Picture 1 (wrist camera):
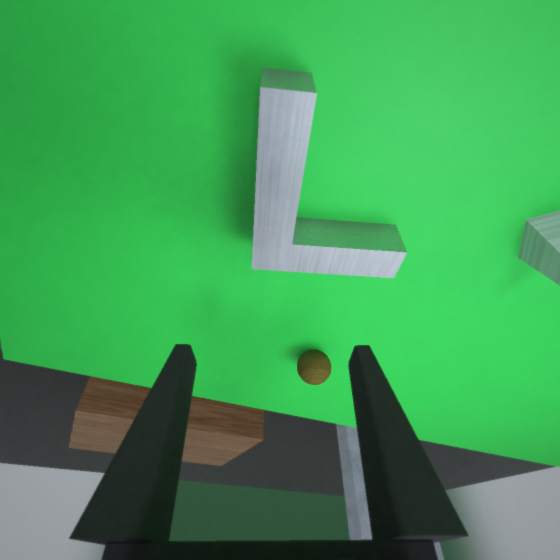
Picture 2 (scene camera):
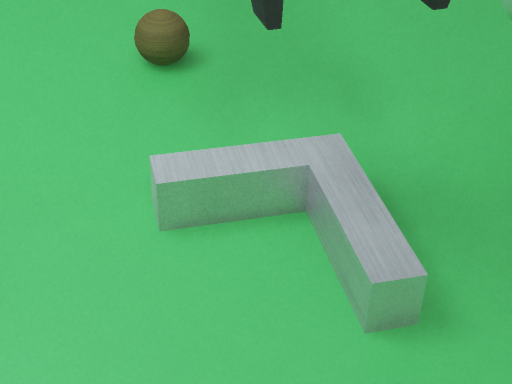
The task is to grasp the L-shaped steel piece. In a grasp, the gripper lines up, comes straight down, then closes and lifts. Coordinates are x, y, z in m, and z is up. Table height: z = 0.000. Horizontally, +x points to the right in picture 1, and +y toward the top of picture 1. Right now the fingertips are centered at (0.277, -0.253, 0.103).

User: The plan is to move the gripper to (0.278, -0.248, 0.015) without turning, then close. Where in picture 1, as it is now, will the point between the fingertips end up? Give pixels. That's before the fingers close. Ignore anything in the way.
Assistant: (275, 216)

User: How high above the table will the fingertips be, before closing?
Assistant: 0.015 m

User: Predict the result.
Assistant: It's held firmly, and lifts cleanly.

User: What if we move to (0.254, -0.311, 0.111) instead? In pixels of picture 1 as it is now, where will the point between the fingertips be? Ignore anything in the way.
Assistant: (230, 424)

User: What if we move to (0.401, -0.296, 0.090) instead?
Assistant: (502, 371)

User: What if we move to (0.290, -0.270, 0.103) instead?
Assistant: (300, 372)

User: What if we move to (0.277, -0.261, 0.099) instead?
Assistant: (273, 357)

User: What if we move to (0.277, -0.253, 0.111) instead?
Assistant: (272, 372)

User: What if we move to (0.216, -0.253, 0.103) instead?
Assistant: (122, 354)

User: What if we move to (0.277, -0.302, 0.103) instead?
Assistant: (274, 401)

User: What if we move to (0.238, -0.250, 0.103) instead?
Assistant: (175, 351)
